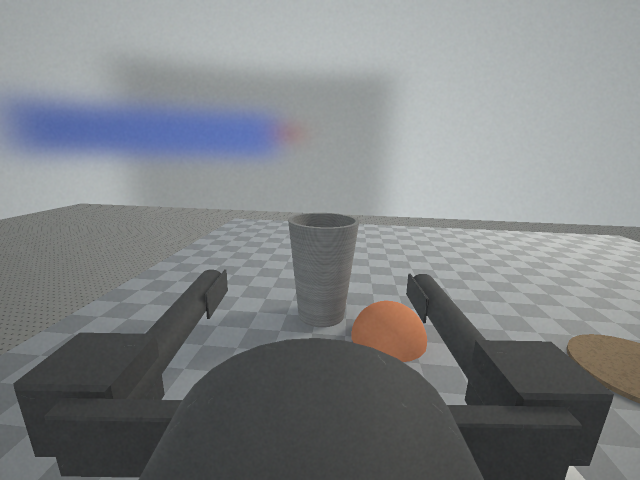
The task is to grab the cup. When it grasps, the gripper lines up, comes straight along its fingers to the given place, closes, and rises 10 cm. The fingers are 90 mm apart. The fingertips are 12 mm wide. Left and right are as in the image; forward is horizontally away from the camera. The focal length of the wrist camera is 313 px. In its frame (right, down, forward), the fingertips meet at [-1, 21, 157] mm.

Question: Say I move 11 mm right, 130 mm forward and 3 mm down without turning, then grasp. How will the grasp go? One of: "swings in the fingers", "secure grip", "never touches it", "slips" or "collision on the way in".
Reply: secure grip

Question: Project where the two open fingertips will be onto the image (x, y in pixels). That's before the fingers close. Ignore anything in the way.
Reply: [280, 224] and [379, 226]

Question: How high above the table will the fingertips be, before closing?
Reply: 96 mm

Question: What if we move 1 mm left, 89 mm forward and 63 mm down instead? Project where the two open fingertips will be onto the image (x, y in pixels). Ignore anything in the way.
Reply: [261, 306] and [369, 308]

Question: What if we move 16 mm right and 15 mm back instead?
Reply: [252, 293] and [449, 297]

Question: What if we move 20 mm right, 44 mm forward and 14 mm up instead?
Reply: [278, 231] and [422, 234]

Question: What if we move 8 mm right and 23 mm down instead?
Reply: [245, 321] and [417, 325]
